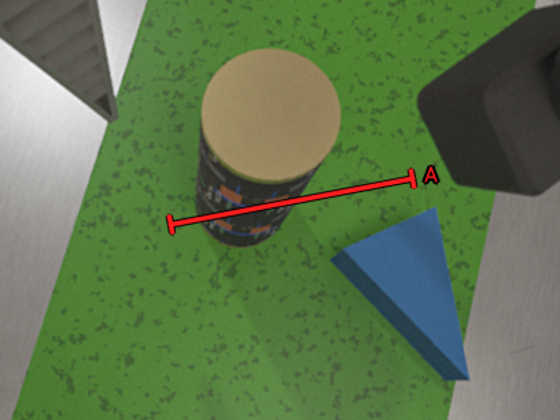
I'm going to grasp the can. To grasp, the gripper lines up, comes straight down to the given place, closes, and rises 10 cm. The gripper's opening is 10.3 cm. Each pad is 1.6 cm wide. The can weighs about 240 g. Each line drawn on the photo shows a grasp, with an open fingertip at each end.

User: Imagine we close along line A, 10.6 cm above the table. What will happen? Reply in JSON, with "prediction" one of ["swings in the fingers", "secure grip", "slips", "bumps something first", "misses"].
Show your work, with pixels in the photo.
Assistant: Open fingertips: (170, 224) and (412, 178)
Way in: clear.
The fingers overlap it by 2.8 cm from their tips.
They meet a corner or a slope.
That's too steep for friction to hold.
Answer: {"prediction": "slips"}
